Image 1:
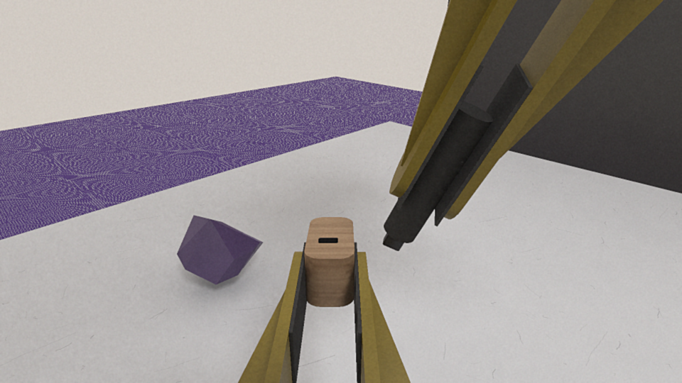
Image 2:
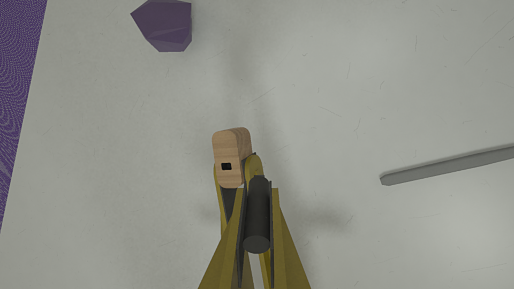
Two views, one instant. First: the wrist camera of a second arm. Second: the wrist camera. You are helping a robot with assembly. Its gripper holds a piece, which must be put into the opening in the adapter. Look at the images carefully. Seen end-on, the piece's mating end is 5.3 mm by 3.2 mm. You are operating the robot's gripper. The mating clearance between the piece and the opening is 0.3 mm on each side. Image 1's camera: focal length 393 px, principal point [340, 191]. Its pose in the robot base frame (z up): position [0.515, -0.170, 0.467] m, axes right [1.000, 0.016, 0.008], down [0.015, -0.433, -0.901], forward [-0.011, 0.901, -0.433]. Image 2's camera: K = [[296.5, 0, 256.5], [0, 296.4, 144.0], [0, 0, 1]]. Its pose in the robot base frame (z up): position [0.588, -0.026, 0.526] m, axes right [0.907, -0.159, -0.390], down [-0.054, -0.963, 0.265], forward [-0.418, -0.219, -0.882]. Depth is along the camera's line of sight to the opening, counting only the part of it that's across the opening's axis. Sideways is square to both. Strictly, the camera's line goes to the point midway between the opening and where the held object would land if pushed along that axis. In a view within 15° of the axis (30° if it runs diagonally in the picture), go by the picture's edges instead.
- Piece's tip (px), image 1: [391, 244]
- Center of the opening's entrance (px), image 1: [328, 240]
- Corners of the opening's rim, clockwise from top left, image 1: [319, 237], [337, 237], [337, 243], [318, 243]
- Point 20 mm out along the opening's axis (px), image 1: [327, 178]
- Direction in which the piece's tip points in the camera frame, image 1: [-0.34, 0.74, 0.58]
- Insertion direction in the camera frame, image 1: [0.00, 0.94, 0.33]
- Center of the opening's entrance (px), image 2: [226, 166]
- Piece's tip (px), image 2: [259, 177]
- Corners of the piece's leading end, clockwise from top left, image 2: [253, 174], [264, 174], [264, 180], [253, 180]
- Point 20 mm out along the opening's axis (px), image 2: [203, 176]
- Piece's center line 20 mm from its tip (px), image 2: [258, 201]
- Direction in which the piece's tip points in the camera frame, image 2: [0.03, -0.41, 0.91]
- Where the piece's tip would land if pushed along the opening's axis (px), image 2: [260, 176]
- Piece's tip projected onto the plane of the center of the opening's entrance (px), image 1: [390, 249]

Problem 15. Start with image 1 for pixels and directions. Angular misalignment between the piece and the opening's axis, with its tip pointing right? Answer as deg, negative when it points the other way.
-21

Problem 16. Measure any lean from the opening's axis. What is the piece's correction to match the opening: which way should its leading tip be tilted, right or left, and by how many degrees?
Right, 21 degrees

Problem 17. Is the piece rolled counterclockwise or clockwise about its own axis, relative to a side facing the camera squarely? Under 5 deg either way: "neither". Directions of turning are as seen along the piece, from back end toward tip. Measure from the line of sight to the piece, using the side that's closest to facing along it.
Counterclockwise

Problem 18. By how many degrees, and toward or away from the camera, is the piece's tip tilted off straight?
17 degrees, away from the camera.

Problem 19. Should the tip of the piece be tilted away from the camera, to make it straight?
No

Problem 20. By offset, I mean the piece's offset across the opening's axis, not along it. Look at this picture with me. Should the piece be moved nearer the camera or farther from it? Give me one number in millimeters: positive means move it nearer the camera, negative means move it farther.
-5 mm

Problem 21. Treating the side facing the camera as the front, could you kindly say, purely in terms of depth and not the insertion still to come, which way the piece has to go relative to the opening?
Toward the back

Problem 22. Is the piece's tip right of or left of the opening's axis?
Right

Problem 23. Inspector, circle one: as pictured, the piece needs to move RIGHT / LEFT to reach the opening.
Left

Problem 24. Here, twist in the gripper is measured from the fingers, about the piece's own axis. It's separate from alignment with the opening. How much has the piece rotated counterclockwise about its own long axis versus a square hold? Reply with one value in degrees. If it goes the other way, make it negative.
0

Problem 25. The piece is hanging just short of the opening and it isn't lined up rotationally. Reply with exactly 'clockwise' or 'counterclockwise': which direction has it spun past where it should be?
clockwise

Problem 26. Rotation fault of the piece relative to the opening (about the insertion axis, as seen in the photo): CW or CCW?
CW

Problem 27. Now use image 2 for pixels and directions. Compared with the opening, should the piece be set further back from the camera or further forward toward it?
Further back
